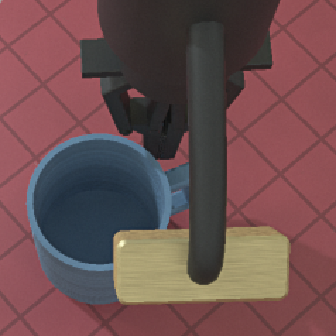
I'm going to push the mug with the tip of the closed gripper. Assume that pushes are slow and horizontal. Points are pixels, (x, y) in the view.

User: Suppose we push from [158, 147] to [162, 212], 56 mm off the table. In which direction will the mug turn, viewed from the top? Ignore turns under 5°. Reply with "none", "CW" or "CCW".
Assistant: CW
